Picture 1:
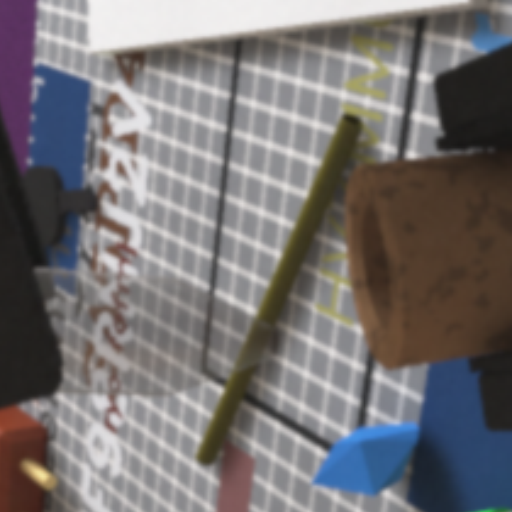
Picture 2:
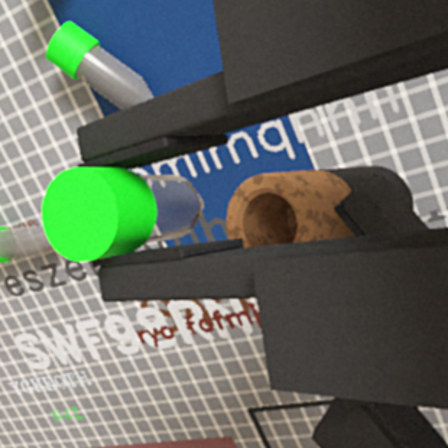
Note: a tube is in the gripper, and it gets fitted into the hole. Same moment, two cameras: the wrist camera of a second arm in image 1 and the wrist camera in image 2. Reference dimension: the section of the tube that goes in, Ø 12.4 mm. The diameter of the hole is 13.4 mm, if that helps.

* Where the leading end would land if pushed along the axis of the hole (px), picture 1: [357, 329]
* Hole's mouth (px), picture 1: [369, 268]
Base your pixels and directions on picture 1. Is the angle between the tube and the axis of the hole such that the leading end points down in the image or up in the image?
Down
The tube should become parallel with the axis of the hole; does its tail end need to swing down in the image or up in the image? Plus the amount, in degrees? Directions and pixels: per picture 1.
12° down
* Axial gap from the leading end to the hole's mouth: 9 mm
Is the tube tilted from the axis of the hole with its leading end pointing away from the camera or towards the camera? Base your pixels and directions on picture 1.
Away
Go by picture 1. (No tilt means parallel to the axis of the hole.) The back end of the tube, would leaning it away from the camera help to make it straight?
Yes
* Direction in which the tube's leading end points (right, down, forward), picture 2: [0.54, -0.09, 0.84]
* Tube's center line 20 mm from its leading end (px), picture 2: [148, 208]
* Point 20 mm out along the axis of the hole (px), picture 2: [206, 234]
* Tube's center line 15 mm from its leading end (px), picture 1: [132, 334]
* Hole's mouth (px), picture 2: [266, 225]
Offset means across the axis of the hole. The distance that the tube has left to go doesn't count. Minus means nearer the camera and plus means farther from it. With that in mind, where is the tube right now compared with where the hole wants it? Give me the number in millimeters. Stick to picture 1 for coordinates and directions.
+10 mm
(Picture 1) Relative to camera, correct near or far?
Near
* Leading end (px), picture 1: [275, 342]
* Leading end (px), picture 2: [197, 204]
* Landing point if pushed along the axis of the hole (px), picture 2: [223, 201]
